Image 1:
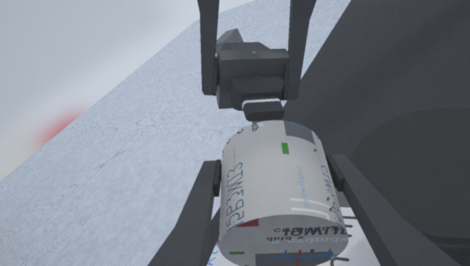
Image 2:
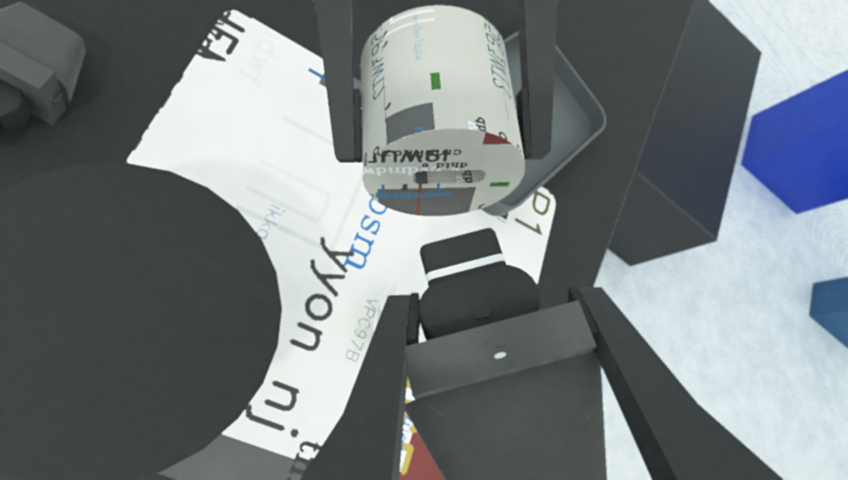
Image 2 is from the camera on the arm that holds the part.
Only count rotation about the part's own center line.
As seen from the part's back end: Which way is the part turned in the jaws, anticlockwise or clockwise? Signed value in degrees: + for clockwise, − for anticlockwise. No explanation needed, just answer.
-1

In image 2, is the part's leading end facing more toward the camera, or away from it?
away
